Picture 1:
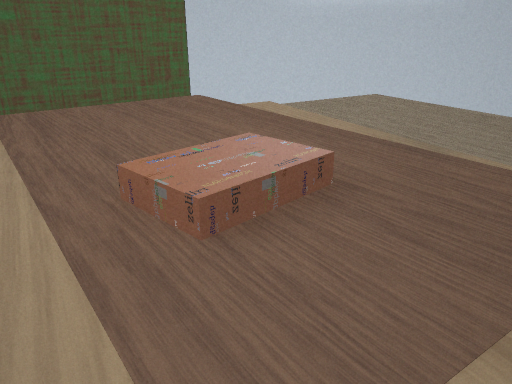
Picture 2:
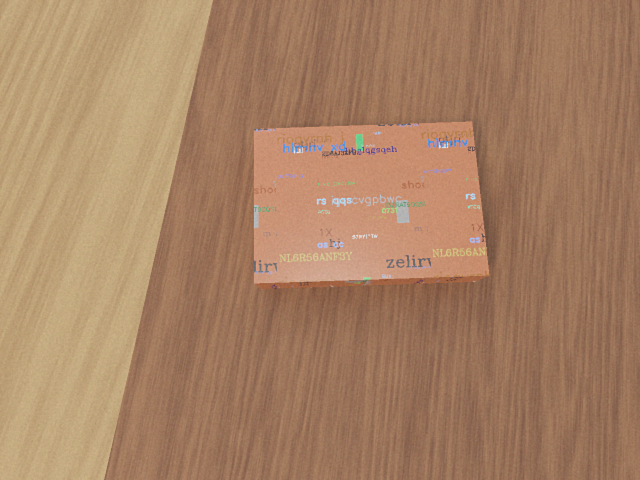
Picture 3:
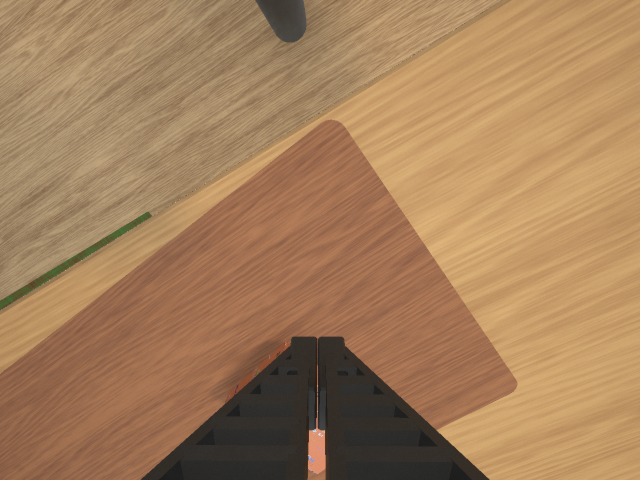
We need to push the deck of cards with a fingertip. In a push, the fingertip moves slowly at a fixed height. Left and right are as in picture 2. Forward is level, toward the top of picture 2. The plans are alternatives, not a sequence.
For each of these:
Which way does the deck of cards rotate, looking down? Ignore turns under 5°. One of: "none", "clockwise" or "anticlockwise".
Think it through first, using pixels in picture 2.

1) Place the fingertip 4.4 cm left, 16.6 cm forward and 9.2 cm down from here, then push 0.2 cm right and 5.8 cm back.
Center of mass: (365, 206)
Path: (441, 45) to (454, 174)
Looking along the push, its line passes 3.7 cm left of the center of mass.
Pushing on the left turns it clockwise.
Answer: clockwise

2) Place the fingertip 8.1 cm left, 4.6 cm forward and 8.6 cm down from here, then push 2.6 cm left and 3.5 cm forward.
Center of mass: (365, 206)
Path: (363, 333) to (293, 238)
Looking along the push, its line passes 3.1 cm left of the center of mass.
Pushing on the left turns it clockwise.
Answer: clockwise

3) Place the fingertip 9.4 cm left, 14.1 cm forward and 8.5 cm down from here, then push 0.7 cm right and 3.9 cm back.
Center of mass: (365, 206)
Path: (324, 91) to (342, 185)
Looking along the push, its line passes 0.8 cm right of the center of mass.
Pushing on the right turns it counterclockwise.
Answer: anticlockwise
